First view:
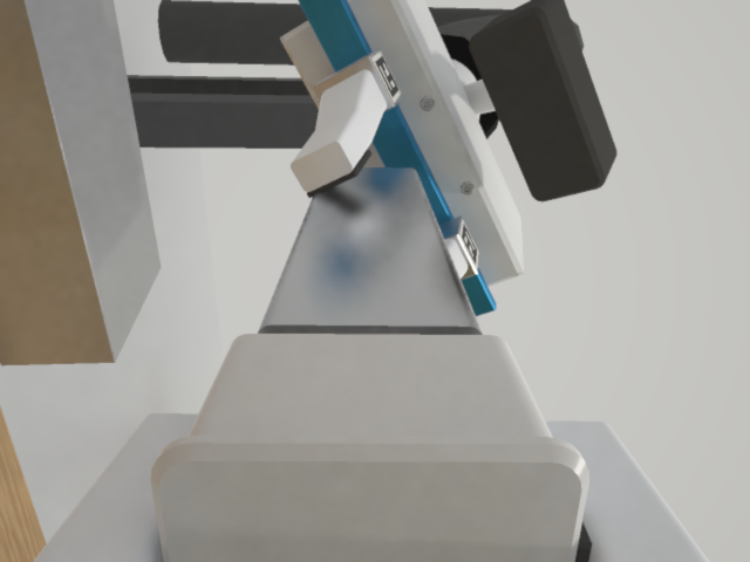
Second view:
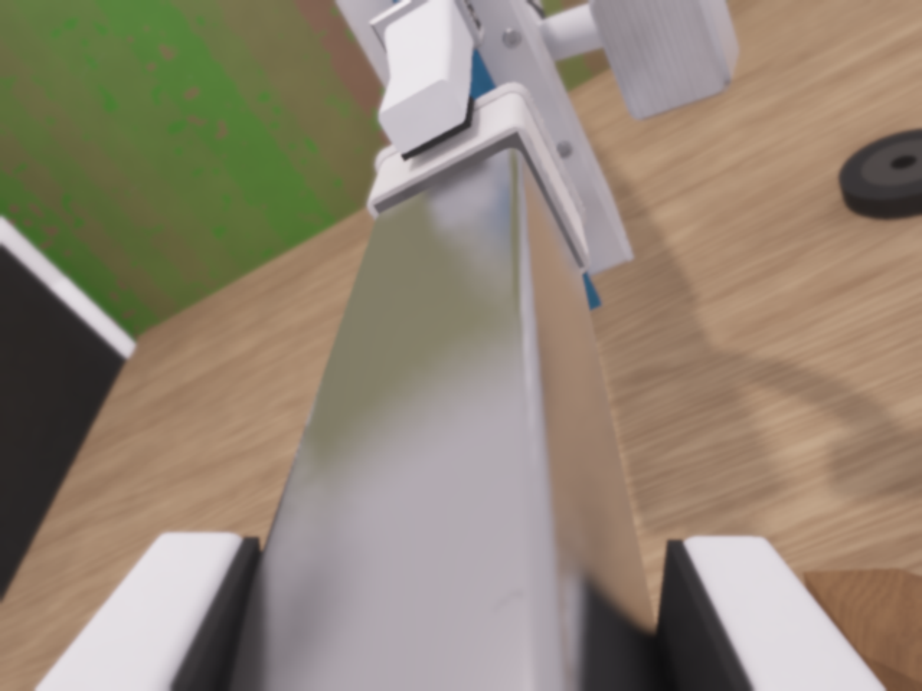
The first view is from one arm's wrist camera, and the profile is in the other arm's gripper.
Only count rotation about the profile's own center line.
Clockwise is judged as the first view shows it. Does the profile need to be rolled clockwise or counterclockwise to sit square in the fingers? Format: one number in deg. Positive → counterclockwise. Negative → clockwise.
+29
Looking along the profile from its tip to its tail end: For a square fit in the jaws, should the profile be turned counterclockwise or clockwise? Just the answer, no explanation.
Counterclockwise
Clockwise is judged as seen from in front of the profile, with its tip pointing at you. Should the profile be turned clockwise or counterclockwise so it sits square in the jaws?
Counterclockwise
